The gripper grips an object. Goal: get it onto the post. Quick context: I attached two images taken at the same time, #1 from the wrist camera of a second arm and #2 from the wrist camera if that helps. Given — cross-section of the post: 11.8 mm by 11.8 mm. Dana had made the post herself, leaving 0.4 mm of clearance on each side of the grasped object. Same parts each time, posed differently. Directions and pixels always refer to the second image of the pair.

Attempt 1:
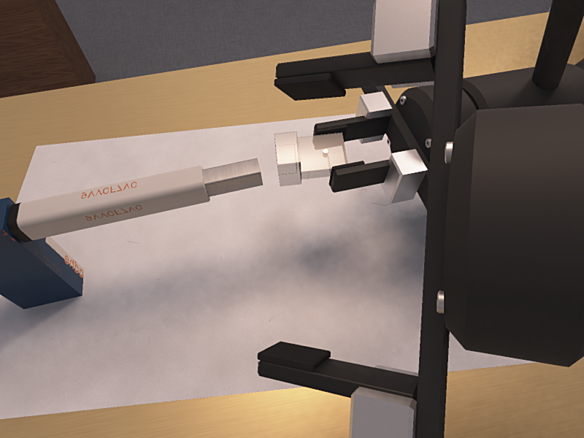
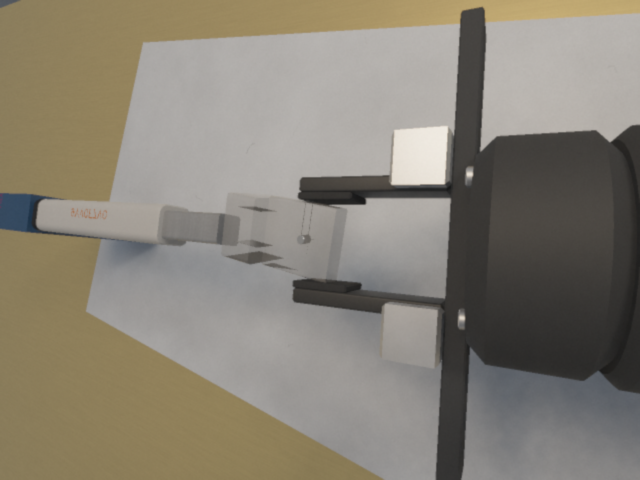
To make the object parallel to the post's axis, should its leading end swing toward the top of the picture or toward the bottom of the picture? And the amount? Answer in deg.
down, 8°
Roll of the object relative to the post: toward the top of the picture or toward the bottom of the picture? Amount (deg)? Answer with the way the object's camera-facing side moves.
down, 9°
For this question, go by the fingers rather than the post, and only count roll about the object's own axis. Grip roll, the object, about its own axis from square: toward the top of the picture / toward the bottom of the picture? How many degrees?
down, 7°
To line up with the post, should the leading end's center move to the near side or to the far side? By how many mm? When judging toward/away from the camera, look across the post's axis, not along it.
far side, 3 mm
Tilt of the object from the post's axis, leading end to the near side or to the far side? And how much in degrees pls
0°
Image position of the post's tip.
(228, 230)
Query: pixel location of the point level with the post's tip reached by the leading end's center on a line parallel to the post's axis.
(224, 222)
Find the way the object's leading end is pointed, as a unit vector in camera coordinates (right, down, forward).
[-0.84, -0.21, 0.49]
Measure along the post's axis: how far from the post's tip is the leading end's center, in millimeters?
11 mm

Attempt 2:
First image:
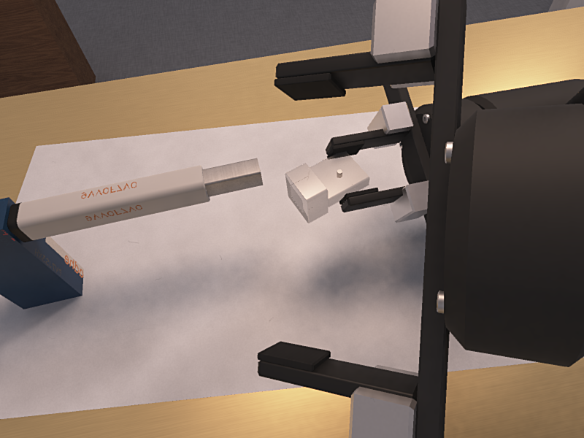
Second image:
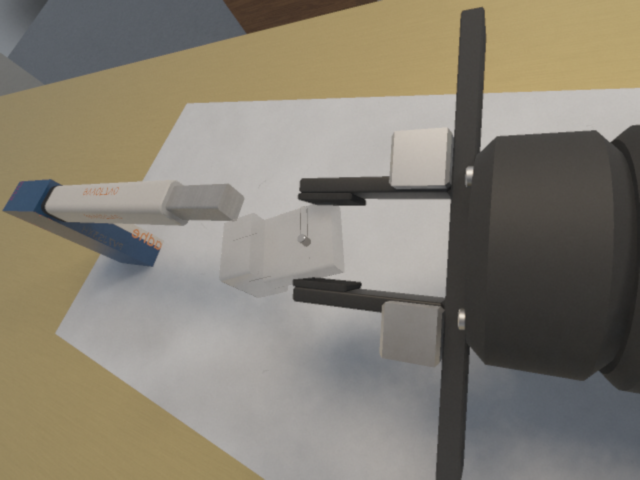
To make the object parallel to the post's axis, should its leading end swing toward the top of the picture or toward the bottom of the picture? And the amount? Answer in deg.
up, 17°
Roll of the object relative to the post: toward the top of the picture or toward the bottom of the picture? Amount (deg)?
down, 2°
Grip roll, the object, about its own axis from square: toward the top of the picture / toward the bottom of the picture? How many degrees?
up, 21°
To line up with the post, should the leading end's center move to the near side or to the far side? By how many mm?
far side, 10 mm
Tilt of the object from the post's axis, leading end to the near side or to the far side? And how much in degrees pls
near side, 5°
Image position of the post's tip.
(231, 202)
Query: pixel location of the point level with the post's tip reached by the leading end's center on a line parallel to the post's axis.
(211, 258)
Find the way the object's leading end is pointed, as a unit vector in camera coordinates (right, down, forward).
[-0.88, 0.24, 0.41]
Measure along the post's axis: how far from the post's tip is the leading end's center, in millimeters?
15 mm

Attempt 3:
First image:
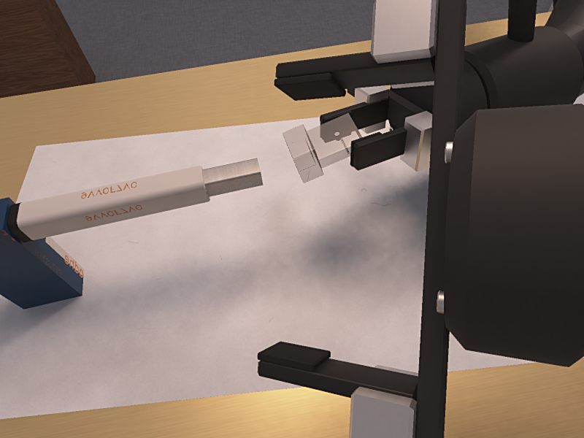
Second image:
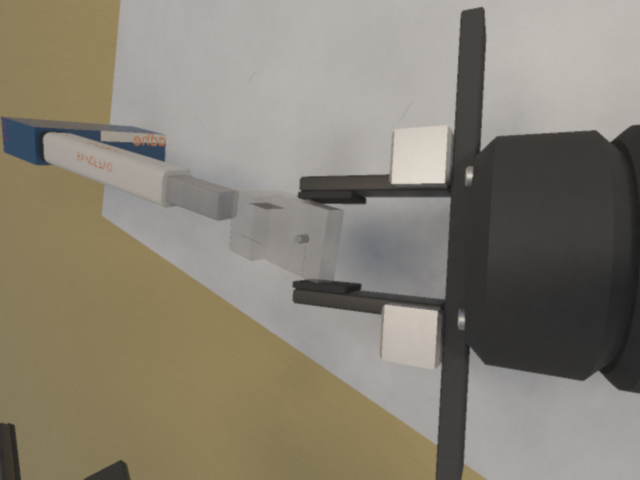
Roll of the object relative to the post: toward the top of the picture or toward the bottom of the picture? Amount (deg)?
up, 1°
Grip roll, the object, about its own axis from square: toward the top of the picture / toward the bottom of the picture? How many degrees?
down, 9°
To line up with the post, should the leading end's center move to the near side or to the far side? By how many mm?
far side, 5 mm
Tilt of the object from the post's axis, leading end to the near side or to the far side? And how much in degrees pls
far side, 13°
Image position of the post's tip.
(227, 205)
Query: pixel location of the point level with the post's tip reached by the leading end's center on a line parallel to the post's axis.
(219, 206)
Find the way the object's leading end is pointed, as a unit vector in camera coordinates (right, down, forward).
[-0.71, -0.27, 0.65]
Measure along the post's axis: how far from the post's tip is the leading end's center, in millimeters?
19 mm

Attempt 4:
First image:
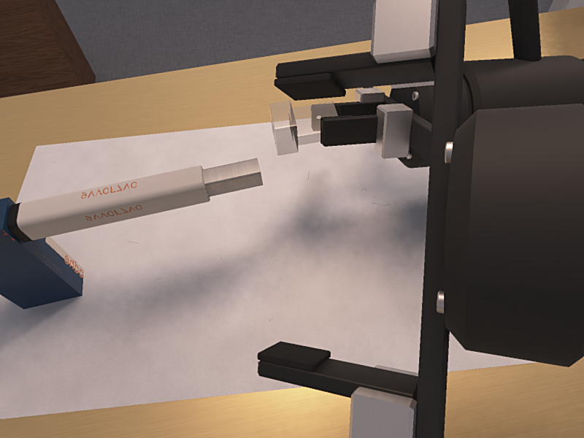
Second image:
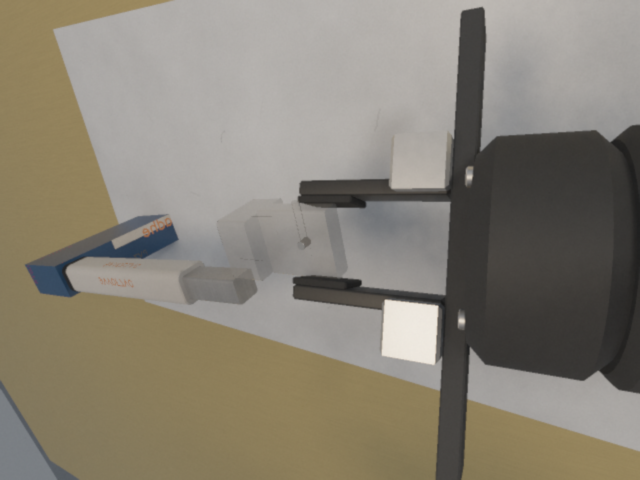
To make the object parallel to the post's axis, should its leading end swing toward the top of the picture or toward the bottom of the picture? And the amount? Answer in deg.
down, 3°
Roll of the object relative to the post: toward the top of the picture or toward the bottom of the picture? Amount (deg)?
down, 2°
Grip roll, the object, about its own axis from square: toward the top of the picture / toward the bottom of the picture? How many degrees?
down, 29°
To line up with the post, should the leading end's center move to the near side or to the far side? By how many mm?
far side, 16 mm
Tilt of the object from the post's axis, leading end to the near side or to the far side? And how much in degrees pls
near side, 1°
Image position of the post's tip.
(245, 286)
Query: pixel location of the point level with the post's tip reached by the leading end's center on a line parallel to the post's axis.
(218, 237)
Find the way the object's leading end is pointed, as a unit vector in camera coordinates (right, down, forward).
[-0.86, -0.04, 0.51]
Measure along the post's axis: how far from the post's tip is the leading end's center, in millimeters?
13 mm

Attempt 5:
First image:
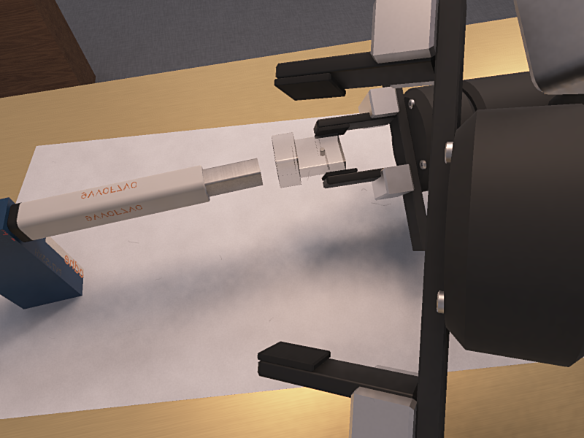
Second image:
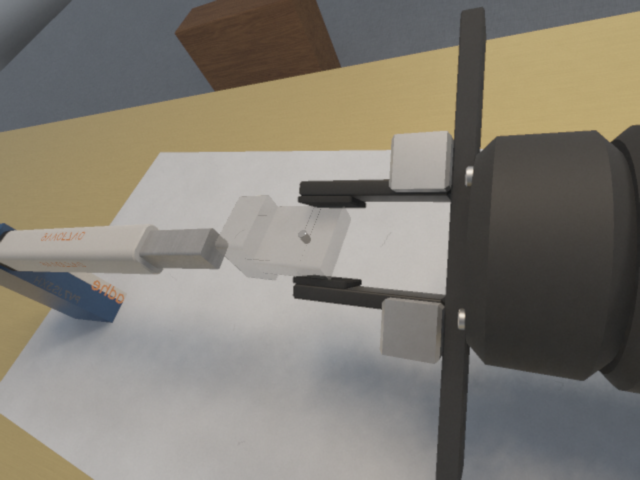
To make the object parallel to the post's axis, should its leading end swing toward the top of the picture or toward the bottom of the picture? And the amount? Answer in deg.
down, 3°
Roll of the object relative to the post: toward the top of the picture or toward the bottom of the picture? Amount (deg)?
up, 2°
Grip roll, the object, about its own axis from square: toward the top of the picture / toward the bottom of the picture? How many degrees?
up, 32°
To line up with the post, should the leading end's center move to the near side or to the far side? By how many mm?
near side, 4 mm
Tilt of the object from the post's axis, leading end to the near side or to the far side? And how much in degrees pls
far side, 5°
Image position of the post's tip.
(215, 248)
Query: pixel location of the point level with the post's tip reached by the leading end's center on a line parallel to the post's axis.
(222, 237)
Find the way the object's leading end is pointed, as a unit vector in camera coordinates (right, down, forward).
[-0.86, -0.04, 0.51]
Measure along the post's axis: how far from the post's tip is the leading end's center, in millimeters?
10 mm

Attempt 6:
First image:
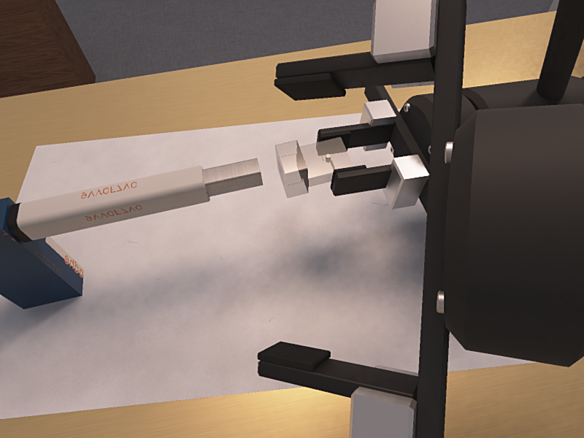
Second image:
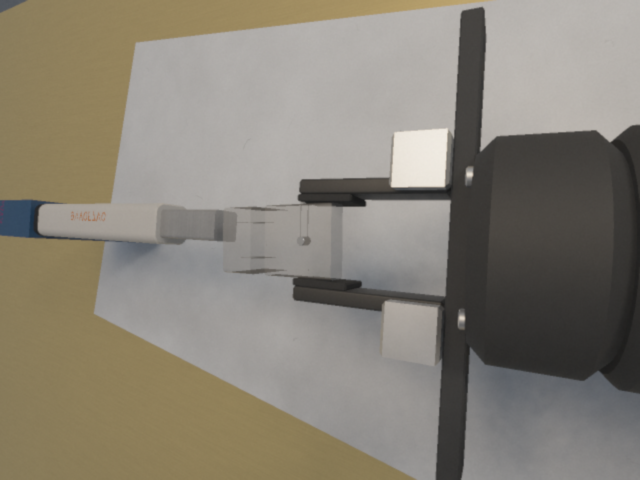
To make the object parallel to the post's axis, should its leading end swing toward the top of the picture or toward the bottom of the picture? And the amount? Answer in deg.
up, 2°
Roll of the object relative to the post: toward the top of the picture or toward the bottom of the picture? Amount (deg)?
down, 3°
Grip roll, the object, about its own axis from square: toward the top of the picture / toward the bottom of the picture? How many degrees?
down, 3°
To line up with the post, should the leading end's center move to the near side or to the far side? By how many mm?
far side, 2 mm
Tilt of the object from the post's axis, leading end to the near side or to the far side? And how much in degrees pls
0°
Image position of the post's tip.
(225, 226)
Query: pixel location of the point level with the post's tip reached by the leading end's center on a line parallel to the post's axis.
(222, 238)
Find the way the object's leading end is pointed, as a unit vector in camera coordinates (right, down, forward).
[-0.86, -0.01, 0.51]
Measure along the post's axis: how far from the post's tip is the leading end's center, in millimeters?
11 mm
